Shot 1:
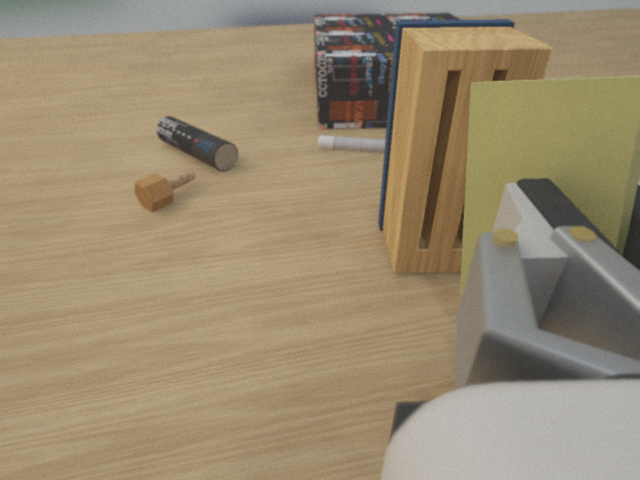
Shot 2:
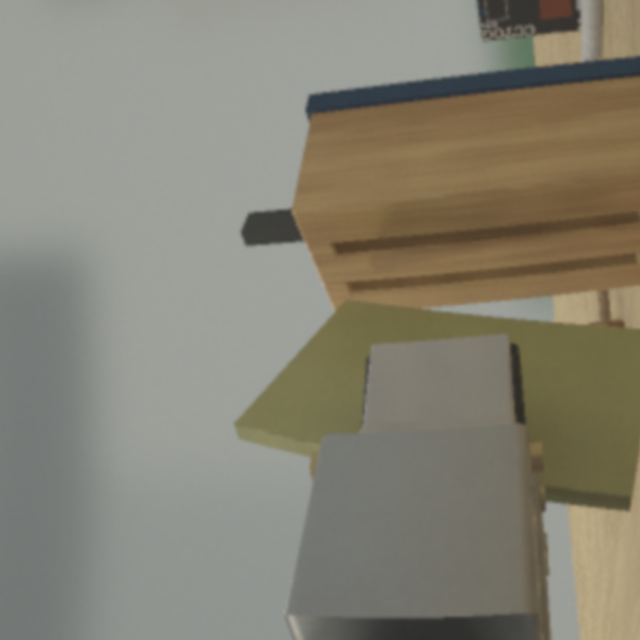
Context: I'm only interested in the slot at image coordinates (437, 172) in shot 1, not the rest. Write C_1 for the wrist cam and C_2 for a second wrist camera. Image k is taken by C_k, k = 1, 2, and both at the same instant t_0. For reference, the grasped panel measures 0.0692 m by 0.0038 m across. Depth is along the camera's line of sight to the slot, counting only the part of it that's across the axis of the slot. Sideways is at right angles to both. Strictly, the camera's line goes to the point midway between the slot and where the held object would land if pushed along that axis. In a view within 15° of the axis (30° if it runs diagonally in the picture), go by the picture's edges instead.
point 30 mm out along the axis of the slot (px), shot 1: (462, 219)
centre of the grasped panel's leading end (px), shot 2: (492, 323)
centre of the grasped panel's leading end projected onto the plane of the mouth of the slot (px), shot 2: (489, 260)
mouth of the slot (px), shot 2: (493, 275)
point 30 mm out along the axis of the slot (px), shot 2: (500, 386)
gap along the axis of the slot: 17.5 mm
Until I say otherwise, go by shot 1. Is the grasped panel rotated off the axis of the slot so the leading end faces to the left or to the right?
left
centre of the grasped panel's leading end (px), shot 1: (469, 196)
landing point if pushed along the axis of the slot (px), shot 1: (453, 171)
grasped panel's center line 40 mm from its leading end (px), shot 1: (589, 231)
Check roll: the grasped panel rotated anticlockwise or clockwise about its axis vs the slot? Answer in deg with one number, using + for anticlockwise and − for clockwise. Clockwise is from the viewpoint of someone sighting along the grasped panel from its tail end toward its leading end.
0
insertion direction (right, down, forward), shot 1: [-0.02, -0.60, 0.80]
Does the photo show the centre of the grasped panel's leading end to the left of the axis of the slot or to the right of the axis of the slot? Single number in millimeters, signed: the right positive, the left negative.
+5.1
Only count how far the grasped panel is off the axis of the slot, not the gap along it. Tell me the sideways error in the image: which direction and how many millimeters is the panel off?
Right, 5.1 mm
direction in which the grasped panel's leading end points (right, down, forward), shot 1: [-0.42, -0.30, 0.86]
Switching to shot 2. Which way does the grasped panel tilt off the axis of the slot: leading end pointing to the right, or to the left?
right
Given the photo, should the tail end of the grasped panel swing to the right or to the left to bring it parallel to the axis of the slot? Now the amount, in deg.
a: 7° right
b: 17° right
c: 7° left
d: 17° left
b
